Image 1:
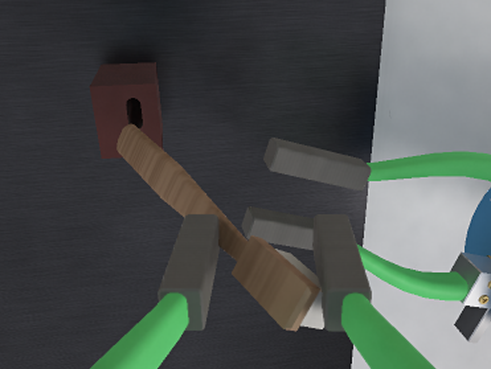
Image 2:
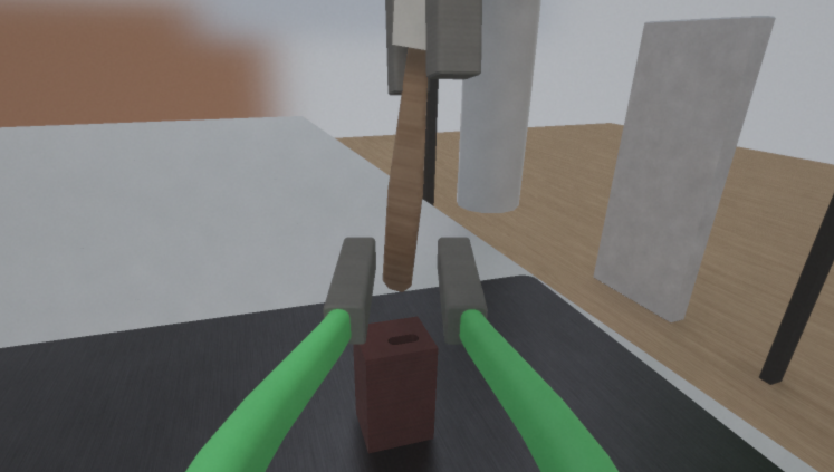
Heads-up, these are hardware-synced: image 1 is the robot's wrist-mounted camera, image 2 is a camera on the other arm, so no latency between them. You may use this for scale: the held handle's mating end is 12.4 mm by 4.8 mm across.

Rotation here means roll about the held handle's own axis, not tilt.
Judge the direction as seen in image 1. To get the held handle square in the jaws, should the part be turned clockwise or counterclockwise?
counterclockwise
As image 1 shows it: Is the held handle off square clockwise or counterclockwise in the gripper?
clockwise
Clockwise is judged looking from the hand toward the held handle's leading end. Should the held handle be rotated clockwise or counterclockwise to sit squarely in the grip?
counterclockwise
